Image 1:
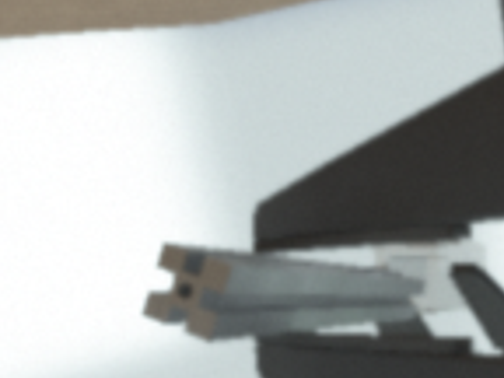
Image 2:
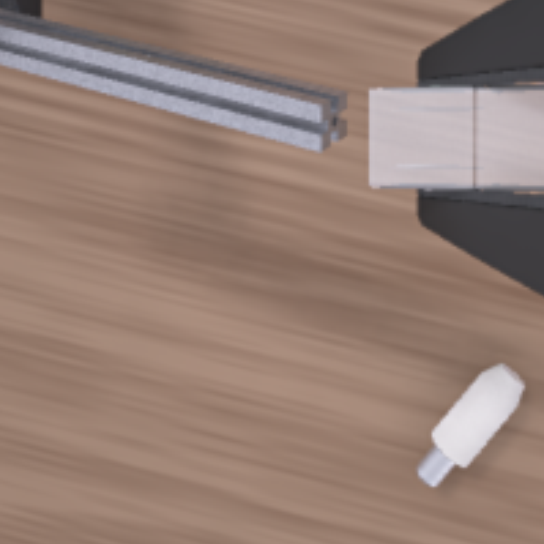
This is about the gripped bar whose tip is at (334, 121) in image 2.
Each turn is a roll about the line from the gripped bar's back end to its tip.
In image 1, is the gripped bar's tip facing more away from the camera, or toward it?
Away

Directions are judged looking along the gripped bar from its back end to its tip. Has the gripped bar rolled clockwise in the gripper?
Yes
